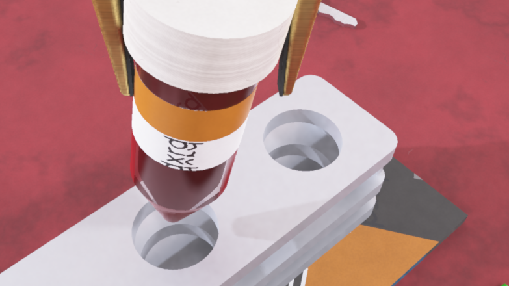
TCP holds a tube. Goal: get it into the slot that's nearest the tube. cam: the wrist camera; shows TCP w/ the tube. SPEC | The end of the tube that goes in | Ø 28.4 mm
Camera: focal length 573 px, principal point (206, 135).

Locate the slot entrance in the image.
(175, 229)
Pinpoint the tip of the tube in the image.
(172, 212)
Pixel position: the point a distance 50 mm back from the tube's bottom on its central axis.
(190, 111)
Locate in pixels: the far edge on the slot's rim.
(169, 192)
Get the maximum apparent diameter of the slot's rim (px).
88 px
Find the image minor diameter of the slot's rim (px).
77 px
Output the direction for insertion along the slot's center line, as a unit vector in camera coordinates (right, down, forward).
[0.04, 0.62, 0.78]
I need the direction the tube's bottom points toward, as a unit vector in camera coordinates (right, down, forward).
[-0.13, 0.61, 0.78]
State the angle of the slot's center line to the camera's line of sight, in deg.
29°
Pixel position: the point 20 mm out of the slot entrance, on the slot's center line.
(170, 196)
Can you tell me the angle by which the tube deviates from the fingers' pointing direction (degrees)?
15°
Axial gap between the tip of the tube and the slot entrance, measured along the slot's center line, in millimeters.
10.6 mm
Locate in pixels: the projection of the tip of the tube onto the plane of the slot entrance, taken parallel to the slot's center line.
(175, 229)
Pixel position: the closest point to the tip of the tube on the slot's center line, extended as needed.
(172, 212)
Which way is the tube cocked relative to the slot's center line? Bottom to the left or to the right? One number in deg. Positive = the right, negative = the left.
-9
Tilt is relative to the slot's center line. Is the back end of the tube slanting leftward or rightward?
It slants rightward.
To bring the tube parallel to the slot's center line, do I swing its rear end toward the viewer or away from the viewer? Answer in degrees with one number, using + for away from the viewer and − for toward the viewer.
2
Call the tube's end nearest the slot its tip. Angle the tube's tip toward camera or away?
toward
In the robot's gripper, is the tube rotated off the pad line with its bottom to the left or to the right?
left
